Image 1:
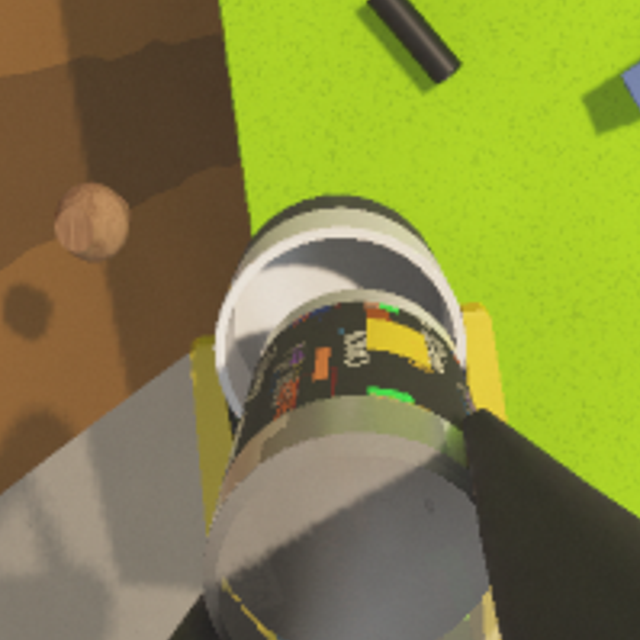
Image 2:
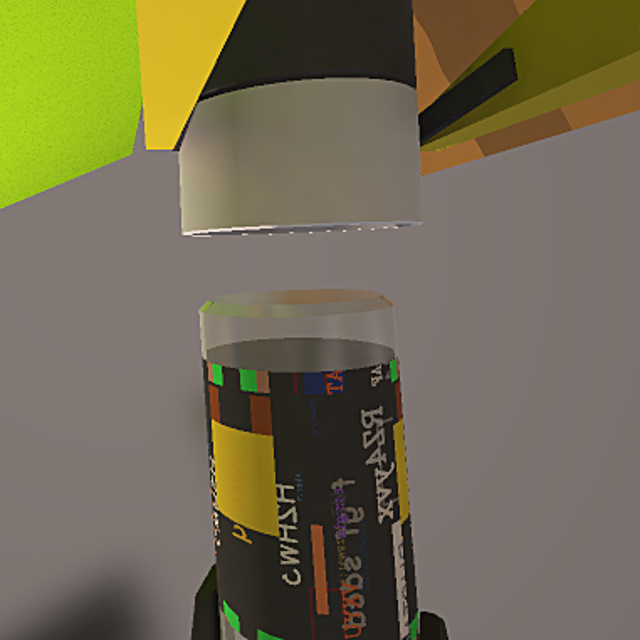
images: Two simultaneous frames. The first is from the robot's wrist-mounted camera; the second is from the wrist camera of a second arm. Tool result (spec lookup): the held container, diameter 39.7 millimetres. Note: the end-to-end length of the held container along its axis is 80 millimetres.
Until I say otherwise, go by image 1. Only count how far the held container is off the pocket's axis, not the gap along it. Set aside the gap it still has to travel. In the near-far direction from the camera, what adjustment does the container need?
Move it nearer the camera.
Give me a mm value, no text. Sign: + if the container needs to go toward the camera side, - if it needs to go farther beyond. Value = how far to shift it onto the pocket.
3.5
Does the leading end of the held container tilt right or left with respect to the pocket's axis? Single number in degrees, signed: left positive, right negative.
-2
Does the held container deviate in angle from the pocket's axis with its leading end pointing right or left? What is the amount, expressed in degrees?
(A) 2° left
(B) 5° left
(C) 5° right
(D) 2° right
D
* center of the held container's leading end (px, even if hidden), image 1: (358, 388)
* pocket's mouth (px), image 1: (340, 351)
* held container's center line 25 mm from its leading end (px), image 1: (359, 434)
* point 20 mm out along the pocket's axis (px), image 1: (342, 380)
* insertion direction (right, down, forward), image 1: [-0.03, -0.43, 0.90]
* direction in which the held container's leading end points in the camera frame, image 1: [-0.01, -0.44, 0.90]
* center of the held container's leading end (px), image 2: (291, 296)
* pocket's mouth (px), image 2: (295, 230)
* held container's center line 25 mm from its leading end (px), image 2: (299, 413)
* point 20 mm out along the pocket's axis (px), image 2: (299, 320)
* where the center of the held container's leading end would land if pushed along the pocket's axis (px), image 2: (288, 230)
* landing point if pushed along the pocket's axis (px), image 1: (356, 367)
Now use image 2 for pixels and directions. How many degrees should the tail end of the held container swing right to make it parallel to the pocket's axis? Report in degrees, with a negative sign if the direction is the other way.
-2
